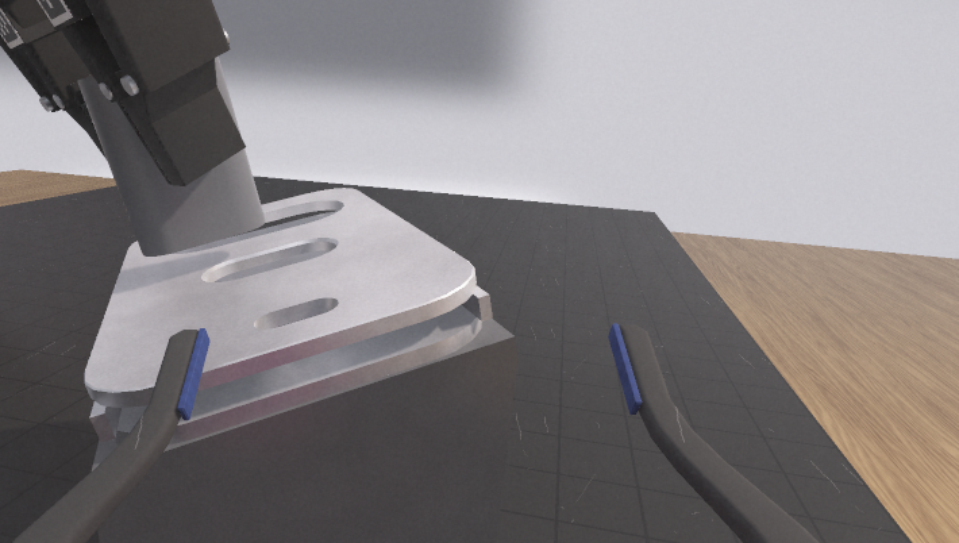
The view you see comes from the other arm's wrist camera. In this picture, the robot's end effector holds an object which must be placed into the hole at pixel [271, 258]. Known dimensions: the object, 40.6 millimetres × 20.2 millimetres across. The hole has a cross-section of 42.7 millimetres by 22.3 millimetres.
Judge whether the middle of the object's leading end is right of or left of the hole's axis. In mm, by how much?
left, 17.7 mm

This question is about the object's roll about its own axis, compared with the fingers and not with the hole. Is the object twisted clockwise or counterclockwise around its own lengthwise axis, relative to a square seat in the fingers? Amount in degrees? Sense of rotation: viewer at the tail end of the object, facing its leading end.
clockwise, 20 degrees

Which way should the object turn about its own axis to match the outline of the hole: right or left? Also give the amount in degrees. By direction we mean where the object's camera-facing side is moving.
left, 6 degrees

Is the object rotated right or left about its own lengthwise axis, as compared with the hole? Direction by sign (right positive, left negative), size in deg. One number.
+6

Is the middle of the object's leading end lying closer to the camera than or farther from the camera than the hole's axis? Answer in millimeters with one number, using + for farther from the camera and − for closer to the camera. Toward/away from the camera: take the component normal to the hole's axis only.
+15.1

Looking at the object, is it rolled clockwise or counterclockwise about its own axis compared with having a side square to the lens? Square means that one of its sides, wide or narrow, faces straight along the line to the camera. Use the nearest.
counterclockwise

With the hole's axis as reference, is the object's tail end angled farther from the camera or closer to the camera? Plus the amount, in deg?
0 degrees

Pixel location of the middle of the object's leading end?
(205, 236)

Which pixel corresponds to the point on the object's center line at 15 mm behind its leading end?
(191, 192)

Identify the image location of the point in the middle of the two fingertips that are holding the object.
(180, 165)

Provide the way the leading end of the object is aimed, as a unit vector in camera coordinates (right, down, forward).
[0.18, 0.90, 0.40]

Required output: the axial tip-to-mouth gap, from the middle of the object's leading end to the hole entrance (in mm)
8.8 mm

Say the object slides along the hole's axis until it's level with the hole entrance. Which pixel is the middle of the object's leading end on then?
(214, 261)

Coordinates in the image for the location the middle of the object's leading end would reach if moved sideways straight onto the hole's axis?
(263, 232)

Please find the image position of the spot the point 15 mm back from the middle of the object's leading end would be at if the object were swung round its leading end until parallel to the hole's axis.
(191, 192)
